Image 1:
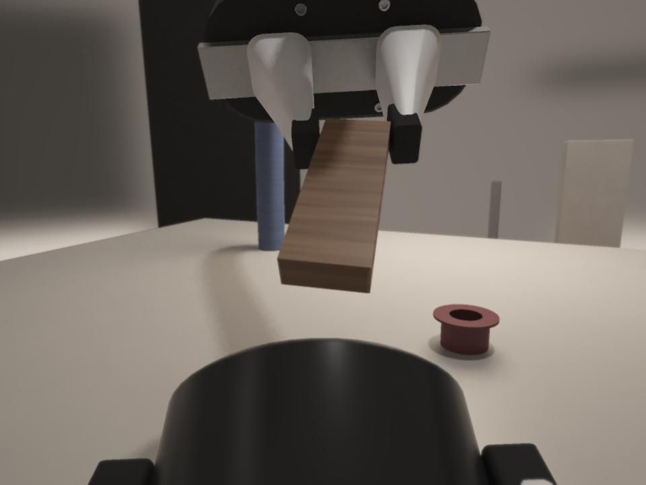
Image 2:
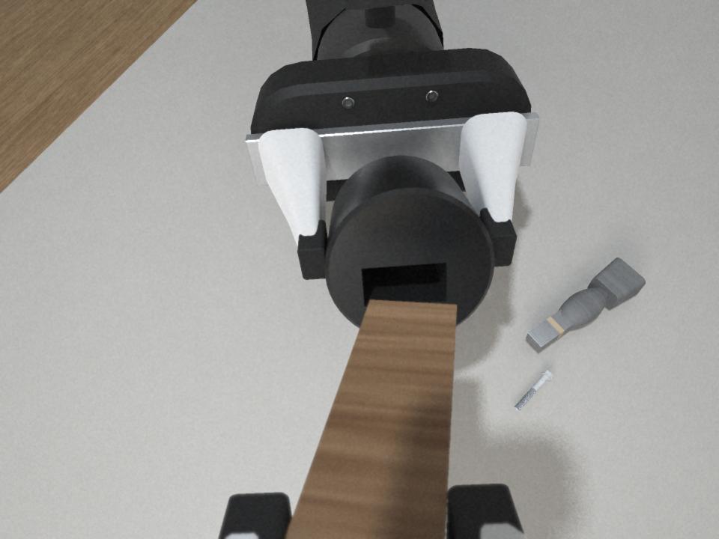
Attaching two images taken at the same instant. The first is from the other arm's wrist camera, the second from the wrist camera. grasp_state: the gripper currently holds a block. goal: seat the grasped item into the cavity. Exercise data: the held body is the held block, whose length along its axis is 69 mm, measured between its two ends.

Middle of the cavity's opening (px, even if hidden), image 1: (327, 425)
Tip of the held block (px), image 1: (323, 278)
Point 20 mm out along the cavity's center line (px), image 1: (324, 338)
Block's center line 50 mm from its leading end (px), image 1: (351, 161)
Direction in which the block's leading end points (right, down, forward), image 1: [-0.17, 0.68, -0.71]
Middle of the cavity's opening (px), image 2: (404, 285)
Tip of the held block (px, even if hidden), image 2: (413, 315)
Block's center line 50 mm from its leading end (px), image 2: (383, 469)
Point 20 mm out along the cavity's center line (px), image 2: (410, 317)
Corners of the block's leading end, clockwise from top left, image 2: (373, 300), (454, 305), (453, 330), (374, 325)
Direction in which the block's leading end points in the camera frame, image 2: [0.20, -0.45, 0.87]
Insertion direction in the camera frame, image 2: [-0.01, -0.43, 0.90]
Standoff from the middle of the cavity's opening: 32 mm
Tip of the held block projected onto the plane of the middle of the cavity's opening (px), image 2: (402, 264)
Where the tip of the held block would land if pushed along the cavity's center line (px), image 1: (329, 407)
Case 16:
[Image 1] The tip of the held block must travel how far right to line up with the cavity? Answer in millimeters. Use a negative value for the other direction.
0
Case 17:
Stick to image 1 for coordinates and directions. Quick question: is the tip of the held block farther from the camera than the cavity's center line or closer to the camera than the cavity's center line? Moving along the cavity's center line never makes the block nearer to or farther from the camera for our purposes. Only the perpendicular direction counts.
Closer
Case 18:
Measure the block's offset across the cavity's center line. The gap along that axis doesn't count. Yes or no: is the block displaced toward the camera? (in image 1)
Yes
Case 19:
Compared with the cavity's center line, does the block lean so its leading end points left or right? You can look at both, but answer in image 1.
Left
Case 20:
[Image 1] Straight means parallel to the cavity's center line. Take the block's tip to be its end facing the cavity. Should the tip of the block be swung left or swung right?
It should be swung right.
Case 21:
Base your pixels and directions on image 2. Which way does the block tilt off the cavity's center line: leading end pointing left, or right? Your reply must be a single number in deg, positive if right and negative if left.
12
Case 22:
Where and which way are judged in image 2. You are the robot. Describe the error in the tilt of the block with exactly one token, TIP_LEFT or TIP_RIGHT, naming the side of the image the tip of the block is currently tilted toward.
TIP_RIGHT
